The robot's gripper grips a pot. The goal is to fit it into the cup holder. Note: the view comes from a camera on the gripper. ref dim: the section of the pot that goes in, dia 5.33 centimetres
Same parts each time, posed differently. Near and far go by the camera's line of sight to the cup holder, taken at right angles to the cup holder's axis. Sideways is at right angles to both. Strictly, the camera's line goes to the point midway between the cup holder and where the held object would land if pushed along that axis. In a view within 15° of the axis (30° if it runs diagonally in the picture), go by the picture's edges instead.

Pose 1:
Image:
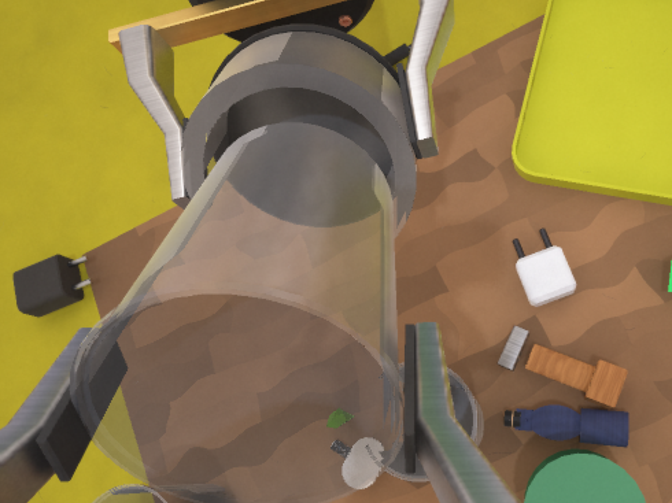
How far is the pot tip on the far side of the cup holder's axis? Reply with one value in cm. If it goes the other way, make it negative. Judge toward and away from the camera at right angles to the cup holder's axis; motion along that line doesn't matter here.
-0.11

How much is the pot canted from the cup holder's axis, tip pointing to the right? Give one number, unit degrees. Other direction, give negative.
0

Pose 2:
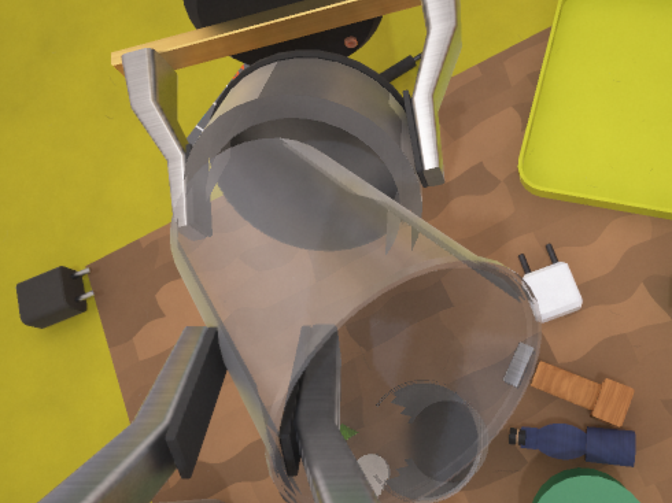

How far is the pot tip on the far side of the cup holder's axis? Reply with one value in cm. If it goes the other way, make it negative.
-0.14

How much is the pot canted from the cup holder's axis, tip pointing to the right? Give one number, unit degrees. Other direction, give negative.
-29

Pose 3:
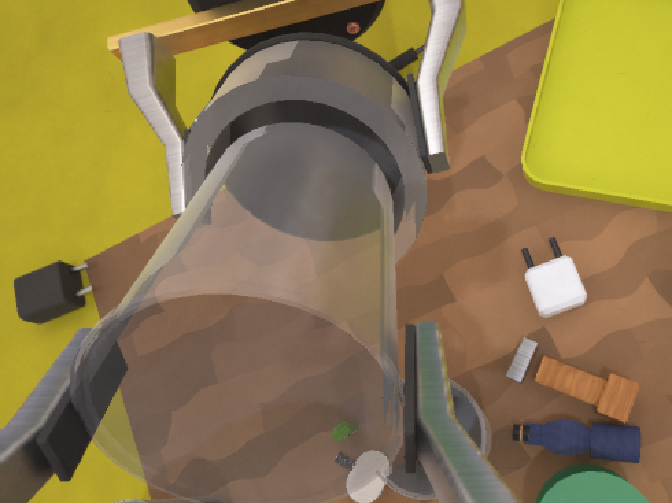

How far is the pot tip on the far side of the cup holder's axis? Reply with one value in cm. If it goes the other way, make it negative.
0.00

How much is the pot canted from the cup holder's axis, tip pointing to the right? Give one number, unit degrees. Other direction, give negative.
0

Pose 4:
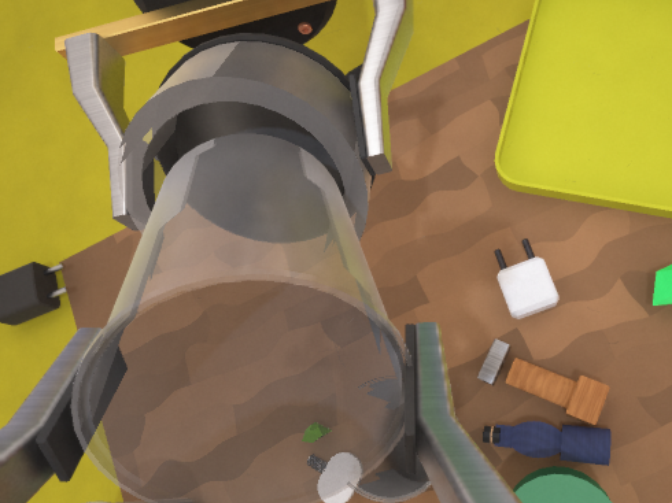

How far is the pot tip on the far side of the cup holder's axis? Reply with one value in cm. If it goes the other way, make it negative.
+0.11

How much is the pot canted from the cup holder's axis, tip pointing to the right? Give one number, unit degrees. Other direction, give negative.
-9

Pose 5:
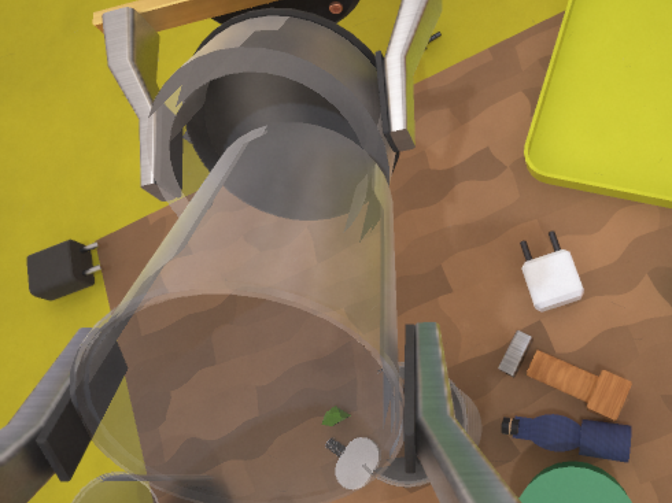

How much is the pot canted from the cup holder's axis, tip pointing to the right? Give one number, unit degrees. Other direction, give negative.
-3

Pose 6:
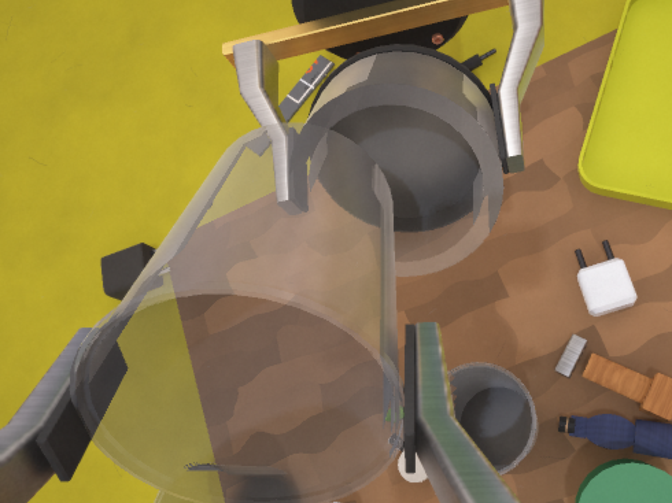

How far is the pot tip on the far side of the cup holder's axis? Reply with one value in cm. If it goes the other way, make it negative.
-0.08

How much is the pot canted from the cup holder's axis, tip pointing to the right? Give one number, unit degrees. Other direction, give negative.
-4

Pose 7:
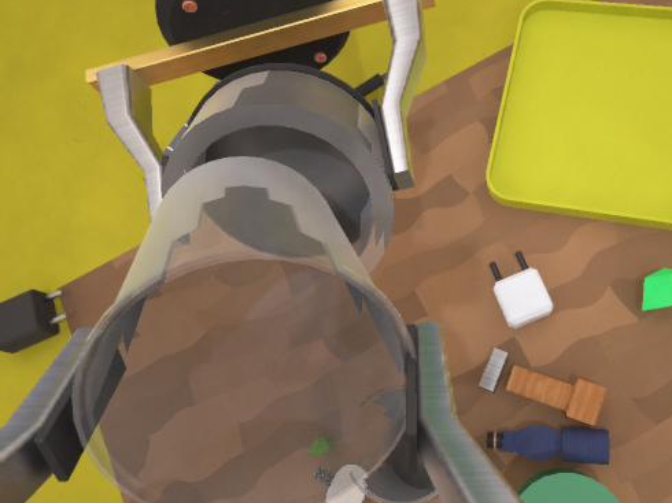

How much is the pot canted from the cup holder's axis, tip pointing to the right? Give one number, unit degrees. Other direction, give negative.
-8

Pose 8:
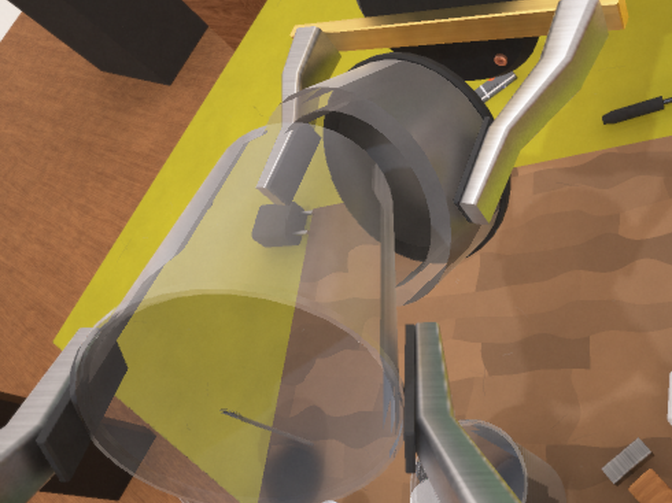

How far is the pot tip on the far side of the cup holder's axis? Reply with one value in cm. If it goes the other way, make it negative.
+0.17

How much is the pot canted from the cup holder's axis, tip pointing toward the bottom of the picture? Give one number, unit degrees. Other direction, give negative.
-21
